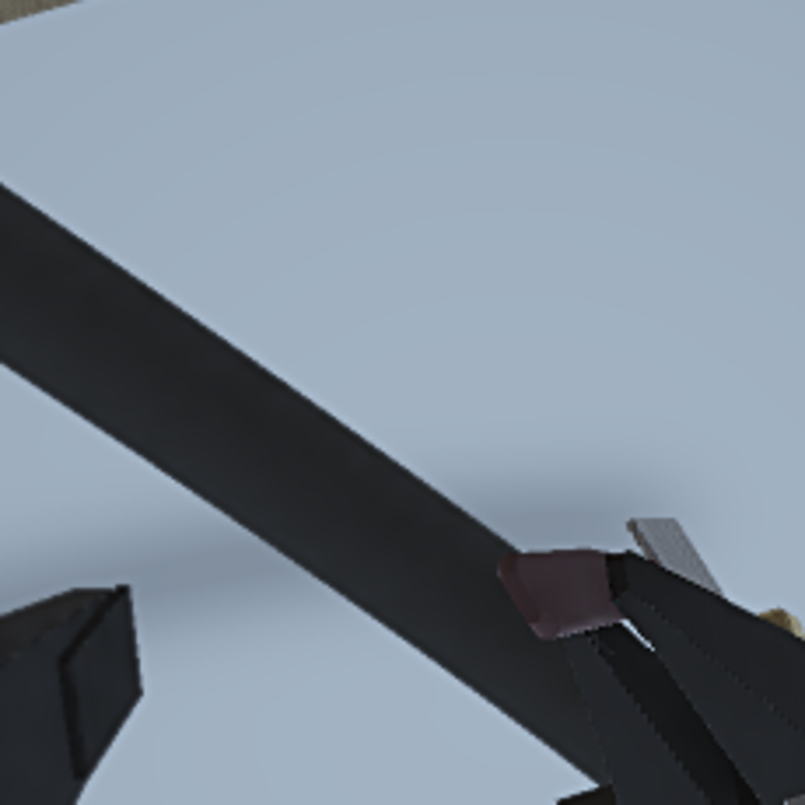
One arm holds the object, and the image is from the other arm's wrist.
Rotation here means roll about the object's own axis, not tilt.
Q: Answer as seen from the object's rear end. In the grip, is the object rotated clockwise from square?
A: yes
